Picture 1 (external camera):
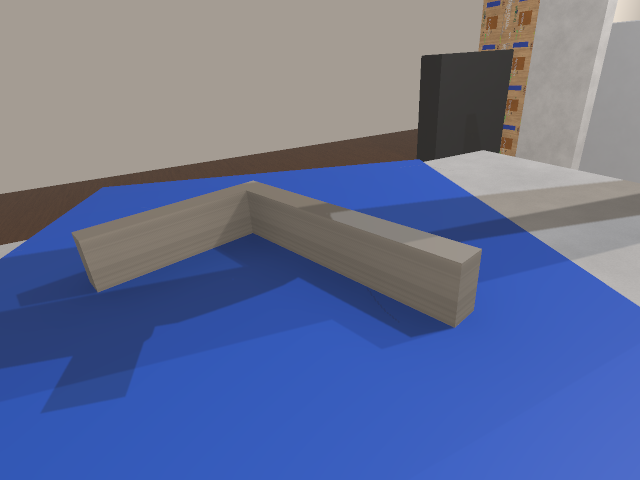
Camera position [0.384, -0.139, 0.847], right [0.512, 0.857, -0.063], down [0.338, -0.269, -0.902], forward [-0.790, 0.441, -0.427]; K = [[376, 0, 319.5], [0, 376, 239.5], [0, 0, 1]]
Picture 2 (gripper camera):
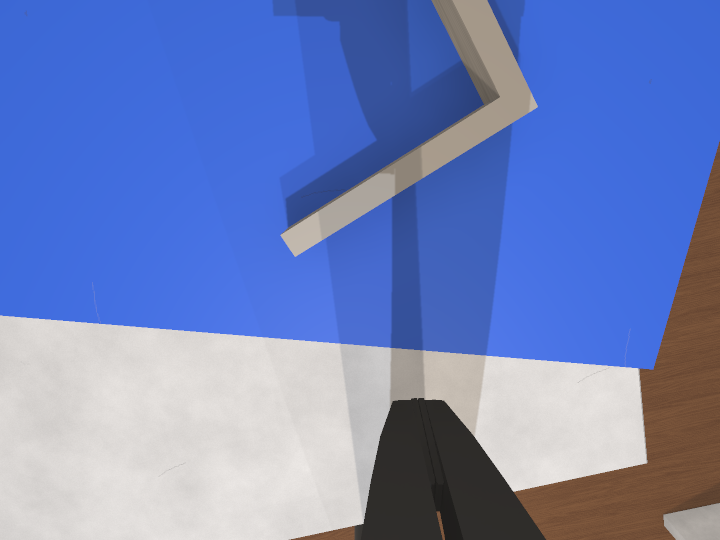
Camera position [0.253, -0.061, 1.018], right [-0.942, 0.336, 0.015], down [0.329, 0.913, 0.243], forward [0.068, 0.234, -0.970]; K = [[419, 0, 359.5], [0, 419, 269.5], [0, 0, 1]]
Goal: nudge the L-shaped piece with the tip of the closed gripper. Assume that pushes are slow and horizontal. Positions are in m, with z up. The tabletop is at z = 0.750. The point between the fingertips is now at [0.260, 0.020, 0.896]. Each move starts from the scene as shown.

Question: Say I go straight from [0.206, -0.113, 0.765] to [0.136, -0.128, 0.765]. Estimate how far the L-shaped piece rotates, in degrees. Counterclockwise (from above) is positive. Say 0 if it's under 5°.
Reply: -20

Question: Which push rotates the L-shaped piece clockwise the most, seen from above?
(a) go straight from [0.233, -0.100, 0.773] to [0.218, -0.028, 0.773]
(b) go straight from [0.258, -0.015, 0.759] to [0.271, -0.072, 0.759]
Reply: (b)

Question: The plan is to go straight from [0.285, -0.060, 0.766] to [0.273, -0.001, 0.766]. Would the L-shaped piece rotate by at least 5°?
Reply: Yes.
